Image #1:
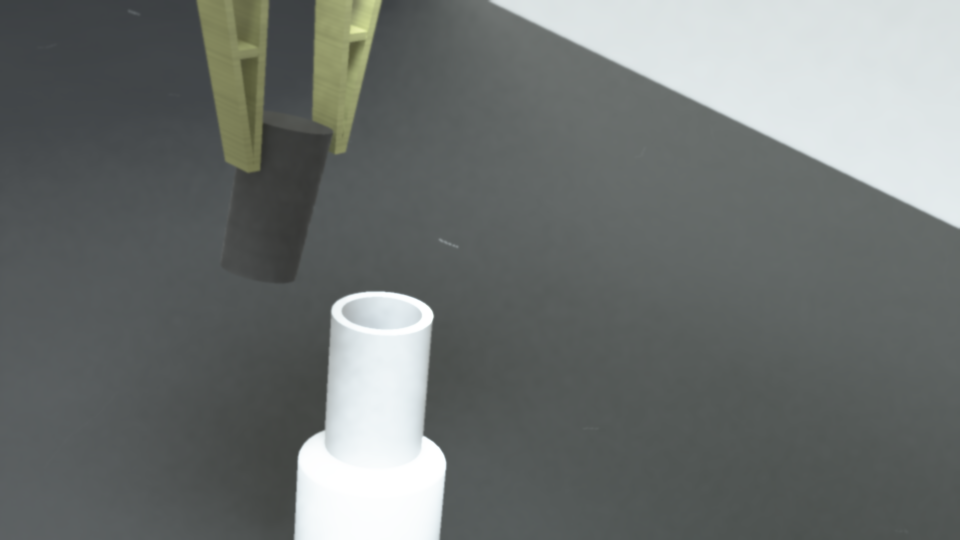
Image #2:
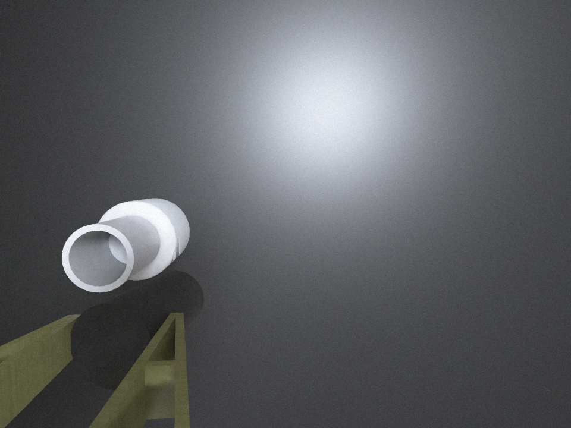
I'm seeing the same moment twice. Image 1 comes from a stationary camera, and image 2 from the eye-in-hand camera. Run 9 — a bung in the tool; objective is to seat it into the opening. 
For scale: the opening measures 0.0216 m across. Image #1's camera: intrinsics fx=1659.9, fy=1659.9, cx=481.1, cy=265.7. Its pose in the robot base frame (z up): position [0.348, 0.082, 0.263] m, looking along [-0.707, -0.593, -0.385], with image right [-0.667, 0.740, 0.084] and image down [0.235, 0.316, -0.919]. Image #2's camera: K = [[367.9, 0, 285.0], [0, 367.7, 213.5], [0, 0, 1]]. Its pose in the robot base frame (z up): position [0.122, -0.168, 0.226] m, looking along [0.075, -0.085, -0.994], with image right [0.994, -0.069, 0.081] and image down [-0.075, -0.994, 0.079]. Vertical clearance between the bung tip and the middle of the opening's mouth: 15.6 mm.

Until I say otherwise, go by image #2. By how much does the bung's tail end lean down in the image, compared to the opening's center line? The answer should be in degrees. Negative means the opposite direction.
1
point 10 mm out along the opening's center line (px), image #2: (86,264)
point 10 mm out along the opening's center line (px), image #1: (384,278)
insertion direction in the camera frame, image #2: [-0.08, -0.08, 0.99]
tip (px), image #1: (258,270)
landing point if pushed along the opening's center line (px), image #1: (256,327)
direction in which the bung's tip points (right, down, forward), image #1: [-0.23, 0.95, 0.22]
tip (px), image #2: (177,297)
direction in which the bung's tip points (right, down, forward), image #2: [0.14, -0.09, 0.99]
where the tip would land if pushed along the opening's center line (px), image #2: (185,285)
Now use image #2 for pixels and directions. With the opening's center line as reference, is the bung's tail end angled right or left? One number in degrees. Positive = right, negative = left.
-13
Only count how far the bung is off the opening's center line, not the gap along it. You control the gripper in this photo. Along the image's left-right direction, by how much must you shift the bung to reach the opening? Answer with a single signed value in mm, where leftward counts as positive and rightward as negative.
+32.7 mm
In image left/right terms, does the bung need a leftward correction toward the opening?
Yes
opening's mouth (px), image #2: (98,258)
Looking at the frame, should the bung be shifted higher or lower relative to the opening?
Higher
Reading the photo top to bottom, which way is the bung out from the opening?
Toward the bottom
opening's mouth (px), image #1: (382,312)
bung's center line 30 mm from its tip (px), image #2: (129,333)
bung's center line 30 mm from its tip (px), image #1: (282,155)
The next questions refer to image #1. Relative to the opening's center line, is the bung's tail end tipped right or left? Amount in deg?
right, 9°
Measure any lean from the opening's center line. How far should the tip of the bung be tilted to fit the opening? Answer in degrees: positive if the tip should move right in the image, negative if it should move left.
+9°
